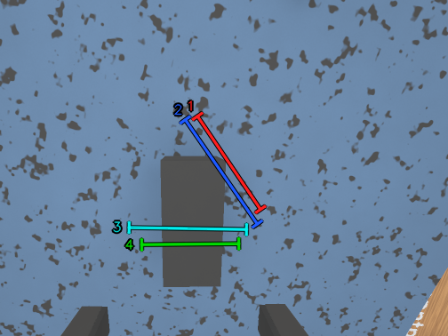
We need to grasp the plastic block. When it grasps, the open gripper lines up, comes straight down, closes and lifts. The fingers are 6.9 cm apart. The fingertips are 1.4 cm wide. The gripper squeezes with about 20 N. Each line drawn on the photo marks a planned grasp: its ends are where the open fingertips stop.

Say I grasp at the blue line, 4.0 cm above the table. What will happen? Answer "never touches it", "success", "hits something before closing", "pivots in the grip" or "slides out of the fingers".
never touches it
